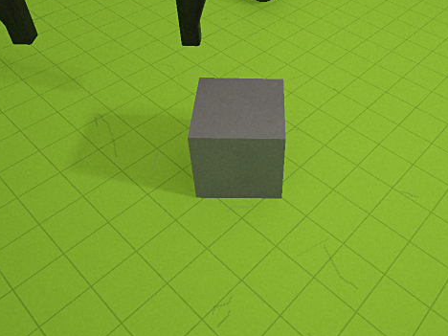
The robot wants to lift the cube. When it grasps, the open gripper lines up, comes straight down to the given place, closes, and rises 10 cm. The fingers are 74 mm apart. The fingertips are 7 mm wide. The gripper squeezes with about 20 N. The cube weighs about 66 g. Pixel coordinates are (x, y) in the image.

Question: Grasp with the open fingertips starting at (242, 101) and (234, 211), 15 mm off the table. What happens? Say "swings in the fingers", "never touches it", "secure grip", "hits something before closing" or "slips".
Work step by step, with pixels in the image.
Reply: Way in: clear.
The fingers overlap it by 27 mm from their tips.
Width at the pads: 41 mm
Once gripped, the pads press on it head-on.
Weight: about 66 g
Center of mass: (240, 137), 1 mm horizontally from the middle of where it's gripped
The pads can hold that.
Answer: secure grip
